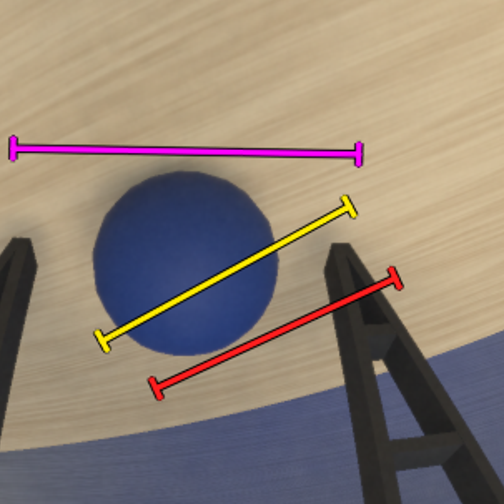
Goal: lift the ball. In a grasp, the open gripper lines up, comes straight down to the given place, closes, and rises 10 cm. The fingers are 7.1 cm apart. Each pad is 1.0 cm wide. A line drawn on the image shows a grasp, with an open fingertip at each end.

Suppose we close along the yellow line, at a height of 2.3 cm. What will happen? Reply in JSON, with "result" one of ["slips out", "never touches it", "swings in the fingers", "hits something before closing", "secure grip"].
{"result": "secure grip"}
